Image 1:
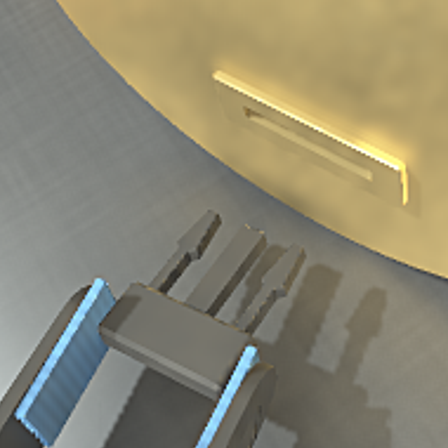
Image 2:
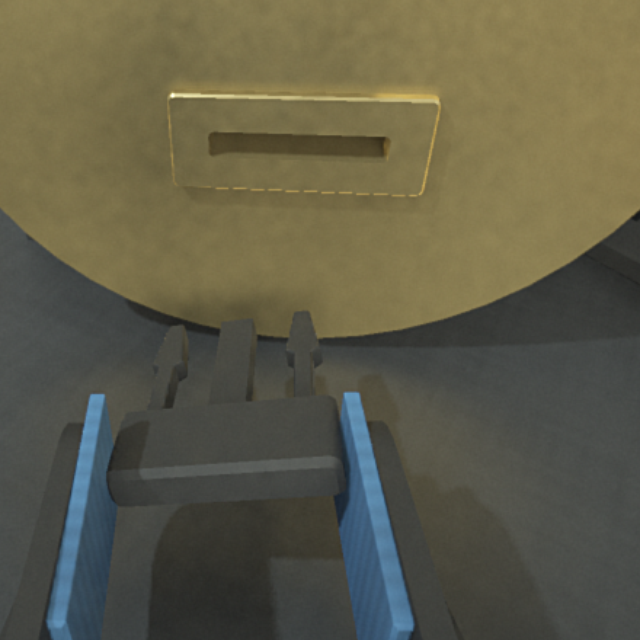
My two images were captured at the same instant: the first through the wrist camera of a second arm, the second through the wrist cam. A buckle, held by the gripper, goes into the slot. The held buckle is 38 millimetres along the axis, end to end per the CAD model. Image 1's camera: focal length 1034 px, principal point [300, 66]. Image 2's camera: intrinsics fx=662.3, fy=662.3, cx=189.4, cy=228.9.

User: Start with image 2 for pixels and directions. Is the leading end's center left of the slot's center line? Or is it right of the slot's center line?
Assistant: Left
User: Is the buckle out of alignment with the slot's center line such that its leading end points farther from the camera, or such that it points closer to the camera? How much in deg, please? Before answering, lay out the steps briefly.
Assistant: If it were straight, the buckle would be seen about 47° from end-on
It's seen about 35° from end-on
Its tail end leans 47 - 35 = 12° closer to the camera, so its leading end points farther from the camera
Answer: Farther, 12°
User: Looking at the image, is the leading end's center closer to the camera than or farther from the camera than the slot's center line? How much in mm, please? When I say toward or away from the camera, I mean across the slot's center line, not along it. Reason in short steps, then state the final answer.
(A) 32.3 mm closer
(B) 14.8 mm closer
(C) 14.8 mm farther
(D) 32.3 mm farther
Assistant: Image 2: leading end at [239, 327], slot at [297, 147]
Image 1: leading end at [256, 233], slot at [306, 142]
Let g be the gap along the axis, d the offset away from image 2's camera, and s the offset to the right in image 2
s ≈ -7.8 mm
In image 2 it looks 33.8 mm out along the axis: 0.52 g + 0.85 d + 0.05 s = 33.8
In image 1 it looks 23.6 mm out along the axis: 0.94 g + 0.33 d - 0.1 s = 23.6
Solving: g = 12.9 mm, d = 32.3 mm
Answer: D
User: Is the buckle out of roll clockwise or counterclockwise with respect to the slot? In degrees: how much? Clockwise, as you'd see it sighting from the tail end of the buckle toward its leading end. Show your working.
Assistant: Across its leading end, its midline runs from [171, 335] to [311, 319]
Matched to the slot, that would run from [169, 323] to [311, 332]
So it's rolled about 12° counterclockwise
Answer: Counterclockwise, 12°
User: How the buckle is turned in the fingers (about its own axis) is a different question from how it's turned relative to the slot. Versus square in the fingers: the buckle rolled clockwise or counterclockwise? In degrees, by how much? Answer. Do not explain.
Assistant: Counterclockwise, 11°
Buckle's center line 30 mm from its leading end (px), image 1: [179, 335]
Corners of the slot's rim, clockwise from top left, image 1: [242, 105], [371, 170], [372, 181], [246, 117]
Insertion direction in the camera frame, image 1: [0.52, -0.75, 0.40]
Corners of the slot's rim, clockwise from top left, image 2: [208, 131], [391, 137], [387, 163], [208, 157]
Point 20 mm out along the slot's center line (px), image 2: [295, 218]
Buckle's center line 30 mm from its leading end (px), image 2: [225, 444]
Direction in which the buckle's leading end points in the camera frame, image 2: [0.14, -0.45, 0.88]
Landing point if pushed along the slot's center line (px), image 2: [244, 280]
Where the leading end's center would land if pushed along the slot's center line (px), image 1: [286, 187]
